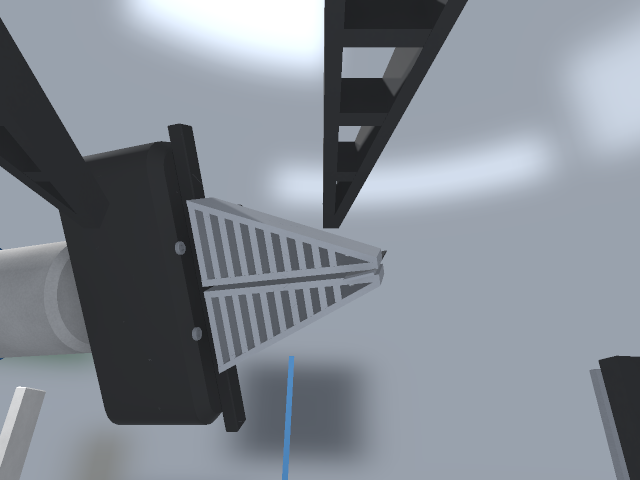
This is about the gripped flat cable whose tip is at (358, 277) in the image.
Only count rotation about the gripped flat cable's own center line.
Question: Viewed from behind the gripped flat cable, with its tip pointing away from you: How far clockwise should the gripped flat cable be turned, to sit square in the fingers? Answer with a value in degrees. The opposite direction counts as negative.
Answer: -8

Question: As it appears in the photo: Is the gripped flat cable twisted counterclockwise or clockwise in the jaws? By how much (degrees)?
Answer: Counterclockwise, 8 degrees

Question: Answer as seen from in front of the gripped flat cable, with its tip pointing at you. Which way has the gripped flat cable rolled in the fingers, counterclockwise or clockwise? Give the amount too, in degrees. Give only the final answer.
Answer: Counterclockwise, 8 degrees
